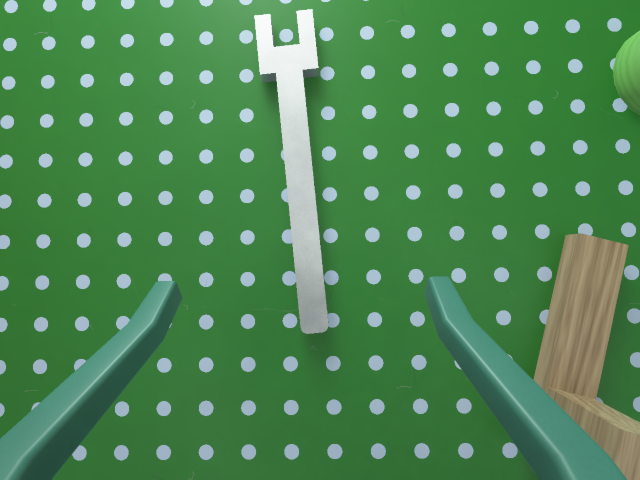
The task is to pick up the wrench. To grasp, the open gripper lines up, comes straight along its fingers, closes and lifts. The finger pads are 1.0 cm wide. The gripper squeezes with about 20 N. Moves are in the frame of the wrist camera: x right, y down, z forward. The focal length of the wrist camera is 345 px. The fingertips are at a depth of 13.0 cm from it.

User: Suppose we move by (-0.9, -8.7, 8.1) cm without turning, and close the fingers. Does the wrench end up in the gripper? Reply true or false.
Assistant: false

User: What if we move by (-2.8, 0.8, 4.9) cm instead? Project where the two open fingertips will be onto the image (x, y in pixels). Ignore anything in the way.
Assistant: (164, 291) and (342, 288)

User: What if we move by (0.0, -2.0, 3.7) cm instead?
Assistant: (210, 238) and (402, 234)
